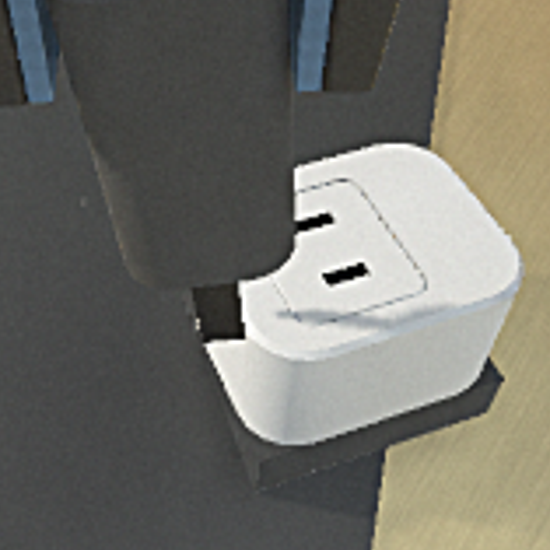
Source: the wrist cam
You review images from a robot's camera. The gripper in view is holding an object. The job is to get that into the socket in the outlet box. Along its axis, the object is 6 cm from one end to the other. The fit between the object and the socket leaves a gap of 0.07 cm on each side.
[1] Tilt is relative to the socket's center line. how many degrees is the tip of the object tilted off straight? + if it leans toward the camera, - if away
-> -3°
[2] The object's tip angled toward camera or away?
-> away
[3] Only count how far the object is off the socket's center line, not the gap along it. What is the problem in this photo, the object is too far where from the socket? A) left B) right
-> A
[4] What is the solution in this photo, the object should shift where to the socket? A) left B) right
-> B
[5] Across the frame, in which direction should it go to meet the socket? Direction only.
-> right
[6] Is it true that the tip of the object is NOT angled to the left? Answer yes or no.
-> yes
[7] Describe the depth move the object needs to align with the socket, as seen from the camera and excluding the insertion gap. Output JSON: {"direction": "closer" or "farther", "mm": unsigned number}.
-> {"direction": "farther", "mm": 21.0}
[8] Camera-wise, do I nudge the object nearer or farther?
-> farther
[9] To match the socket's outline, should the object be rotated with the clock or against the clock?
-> against
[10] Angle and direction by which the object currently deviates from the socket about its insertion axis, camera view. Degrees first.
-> 19° clockwise
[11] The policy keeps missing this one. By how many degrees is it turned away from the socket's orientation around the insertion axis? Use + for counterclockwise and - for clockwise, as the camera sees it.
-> -19°
